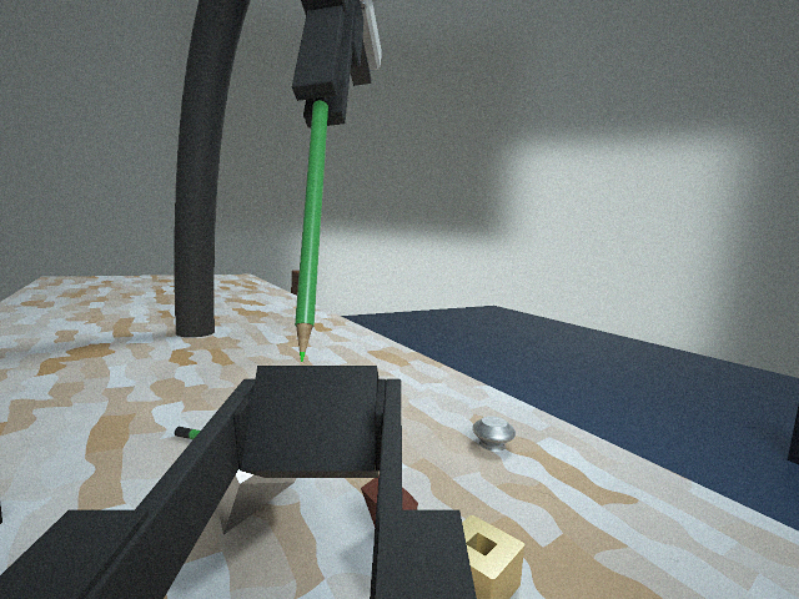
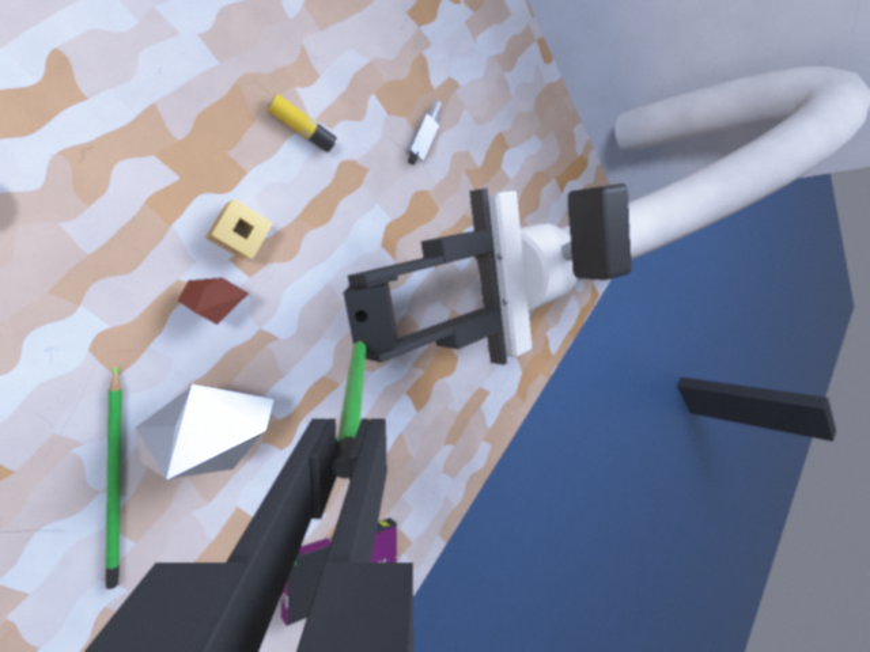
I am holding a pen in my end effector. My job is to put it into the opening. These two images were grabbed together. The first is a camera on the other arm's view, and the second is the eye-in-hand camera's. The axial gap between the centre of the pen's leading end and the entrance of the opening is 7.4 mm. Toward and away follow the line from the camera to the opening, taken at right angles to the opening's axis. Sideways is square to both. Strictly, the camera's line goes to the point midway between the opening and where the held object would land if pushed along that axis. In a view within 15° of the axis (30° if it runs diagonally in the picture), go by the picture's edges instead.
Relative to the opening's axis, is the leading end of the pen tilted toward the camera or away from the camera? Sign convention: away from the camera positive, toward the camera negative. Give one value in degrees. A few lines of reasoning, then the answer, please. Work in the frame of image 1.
Leading end at [301, 361]
50 mm back along its center line: [310, 241]
If it were straight, that would be at [314, 246]
The difference has a component of 5.3 px toward the camera
At about 1.35 px/mm, that's 5.3 / 1.35 = 3.9 mm
Its back end leans asin(3.9 / 50) = 4° that way, so its leading end points away from the camera
Final answer: +4
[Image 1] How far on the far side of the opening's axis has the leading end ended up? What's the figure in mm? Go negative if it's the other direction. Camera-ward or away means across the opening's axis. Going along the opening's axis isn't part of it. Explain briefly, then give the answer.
Image 1: leading end at [301, 361], opening at [335, 379]
Image 2: leading end at [359, 341], opening at [361, 316]
Let g be the gap along the axis, d the offset away from image 1's camera, and s the offset to the right in image 1
s ≈ -12.3 mm
In image 1 it looks 5.9 mm out along the axis: 0.96 g - 0.28 d - 0.01 s = 5.9
In image 2 it looks 13.2 mm out along the axis: 0.24 g + 0.73 d - 0.64 s = 13.2
Solving: g = 7.4 mm, d = 4.9 mm
Final answer: +4.9
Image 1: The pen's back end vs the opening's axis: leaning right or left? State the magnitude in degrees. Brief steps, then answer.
Leading end at [301, 361]
50 mm back along its center line: [310, 241]
If it were straight, that would be at [314, 246]
The difference has a component of 3.7 px left
At about 2.48 px/mm, that's 3.7 / 2.48 = 1.5 mm
Its back end leans asin(1.5 / 50) = 2° that way, so its leading end points right
Final answer: Left, 2 degrees
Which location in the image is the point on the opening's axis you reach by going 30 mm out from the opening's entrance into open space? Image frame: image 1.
[340, 303]
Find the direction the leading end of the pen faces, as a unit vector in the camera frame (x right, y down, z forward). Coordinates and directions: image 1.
[0.01, 0.93, -0.38]
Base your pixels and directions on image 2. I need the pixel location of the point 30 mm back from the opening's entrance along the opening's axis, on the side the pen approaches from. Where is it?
[354, 328]
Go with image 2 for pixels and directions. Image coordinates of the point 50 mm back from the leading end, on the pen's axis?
[356, 370]
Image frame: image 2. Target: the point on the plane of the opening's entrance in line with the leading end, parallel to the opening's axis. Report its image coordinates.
[361, 338]
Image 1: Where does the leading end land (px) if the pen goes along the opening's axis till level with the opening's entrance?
[299, 381]
